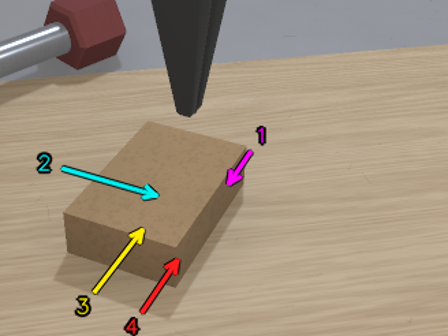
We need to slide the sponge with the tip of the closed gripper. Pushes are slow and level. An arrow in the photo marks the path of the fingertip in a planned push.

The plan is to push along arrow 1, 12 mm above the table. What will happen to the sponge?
It slides, and turns clockwise by about 10° (seen from above).

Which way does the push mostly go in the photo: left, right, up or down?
down

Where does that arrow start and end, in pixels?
From (250, 152) to (229, 183)
